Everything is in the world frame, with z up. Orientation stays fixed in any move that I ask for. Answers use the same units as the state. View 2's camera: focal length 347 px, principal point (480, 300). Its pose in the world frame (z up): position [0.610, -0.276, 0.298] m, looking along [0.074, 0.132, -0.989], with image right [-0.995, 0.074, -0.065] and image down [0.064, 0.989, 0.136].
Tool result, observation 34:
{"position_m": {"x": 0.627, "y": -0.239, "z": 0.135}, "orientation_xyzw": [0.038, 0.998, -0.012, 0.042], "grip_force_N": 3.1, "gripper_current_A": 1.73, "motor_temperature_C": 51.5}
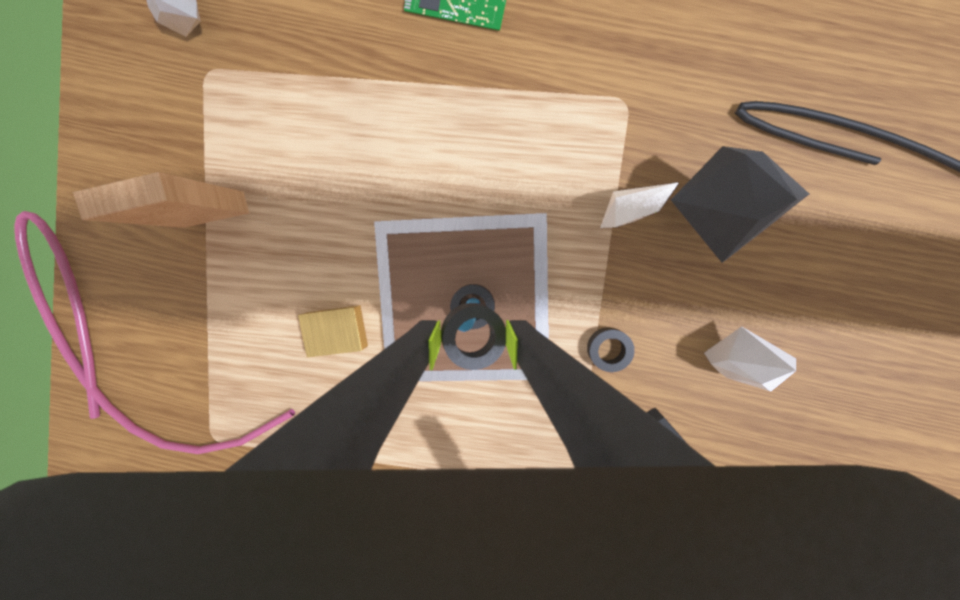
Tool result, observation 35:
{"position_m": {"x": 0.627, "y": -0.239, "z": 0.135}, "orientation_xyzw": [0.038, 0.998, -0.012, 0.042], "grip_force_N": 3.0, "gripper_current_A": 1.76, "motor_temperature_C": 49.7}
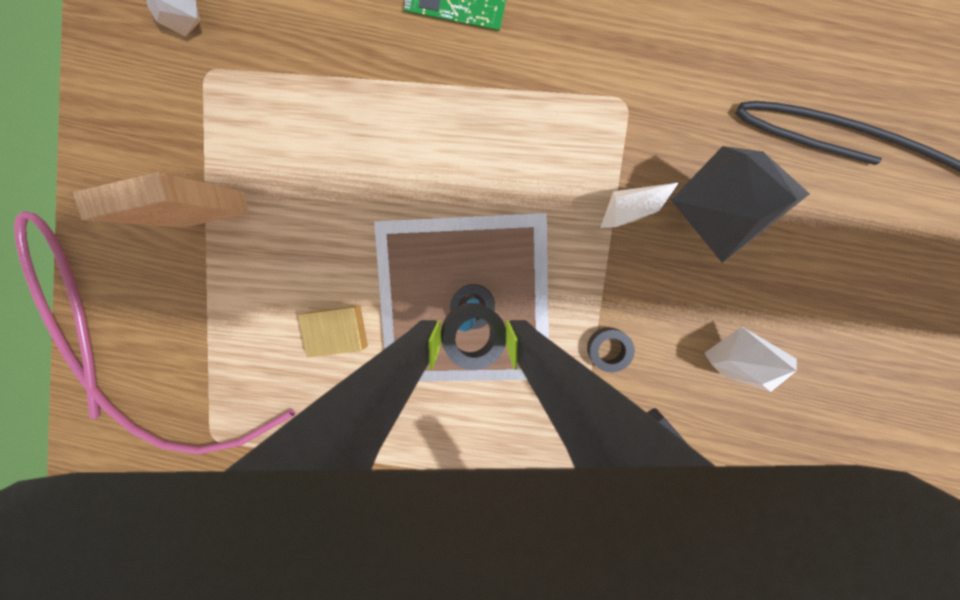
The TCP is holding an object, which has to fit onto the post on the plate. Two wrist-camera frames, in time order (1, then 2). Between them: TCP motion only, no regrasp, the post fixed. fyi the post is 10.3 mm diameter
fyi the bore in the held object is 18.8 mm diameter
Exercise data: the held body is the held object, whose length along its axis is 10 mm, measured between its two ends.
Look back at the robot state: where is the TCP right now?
{"x": 0.627, "y": -0.239, "z": 0.135}

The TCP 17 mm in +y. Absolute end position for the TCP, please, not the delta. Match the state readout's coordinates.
{"x": 0.627, "y": -0.222, "z": 0.135}

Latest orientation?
[0.038, 0.998, -0.012, 0.042]
